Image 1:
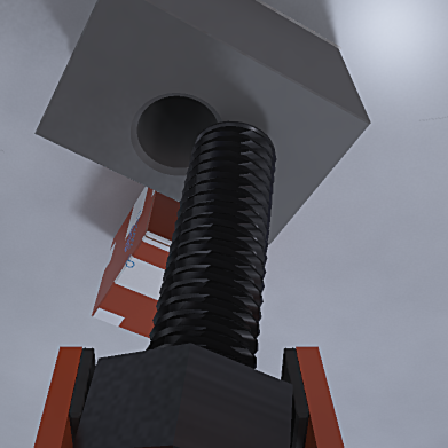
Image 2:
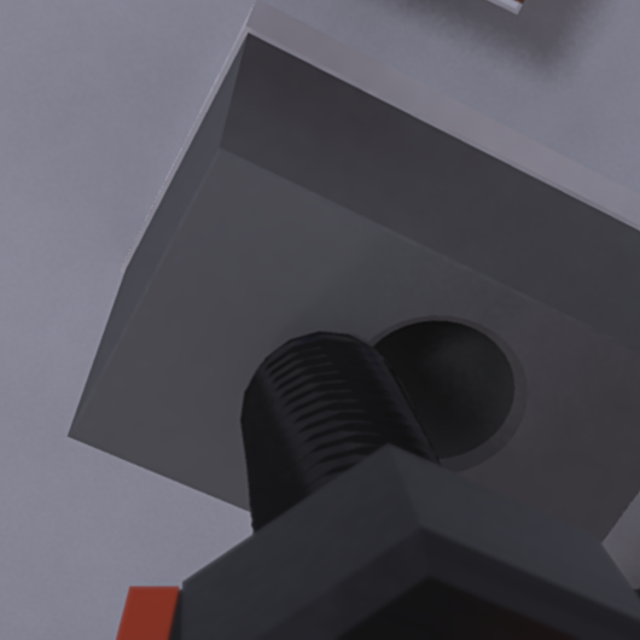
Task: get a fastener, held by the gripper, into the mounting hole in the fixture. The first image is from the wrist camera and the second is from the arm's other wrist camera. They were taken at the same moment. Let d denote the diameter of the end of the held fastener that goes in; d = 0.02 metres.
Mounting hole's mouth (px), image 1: (177, 136)
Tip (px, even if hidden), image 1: (234, 150)
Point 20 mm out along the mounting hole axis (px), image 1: (172, 182)
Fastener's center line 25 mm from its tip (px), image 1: (221, 232)
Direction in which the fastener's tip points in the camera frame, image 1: [0.16, -0.71, 0.68]
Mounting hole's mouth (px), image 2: (435, 397)
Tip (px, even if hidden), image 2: (322, 408)
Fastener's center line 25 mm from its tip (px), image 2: (346, 488)
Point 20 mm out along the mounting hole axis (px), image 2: (446, 494)
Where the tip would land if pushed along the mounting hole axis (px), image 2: (323, 391)
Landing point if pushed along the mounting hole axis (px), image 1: (234, 142)
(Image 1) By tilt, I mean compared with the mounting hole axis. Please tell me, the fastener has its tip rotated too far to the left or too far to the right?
Too far to the right.
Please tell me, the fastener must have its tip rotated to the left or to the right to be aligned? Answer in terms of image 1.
To the left.
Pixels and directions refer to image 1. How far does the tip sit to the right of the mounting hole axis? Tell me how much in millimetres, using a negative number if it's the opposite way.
13.8
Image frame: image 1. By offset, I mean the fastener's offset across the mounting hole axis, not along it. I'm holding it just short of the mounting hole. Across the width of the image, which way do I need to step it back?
To the left.
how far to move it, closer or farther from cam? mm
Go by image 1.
closer, 1.0 mm
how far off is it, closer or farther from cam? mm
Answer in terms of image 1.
farther, 1.0 mm
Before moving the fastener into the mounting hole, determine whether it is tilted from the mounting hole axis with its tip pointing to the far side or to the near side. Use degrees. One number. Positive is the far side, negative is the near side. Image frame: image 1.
-13
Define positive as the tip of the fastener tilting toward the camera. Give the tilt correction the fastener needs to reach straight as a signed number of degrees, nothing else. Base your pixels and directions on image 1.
-13
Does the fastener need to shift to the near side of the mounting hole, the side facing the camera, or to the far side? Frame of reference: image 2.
far
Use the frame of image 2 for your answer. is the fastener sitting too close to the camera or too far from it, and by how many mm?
too close to the camera, 1.6 mm
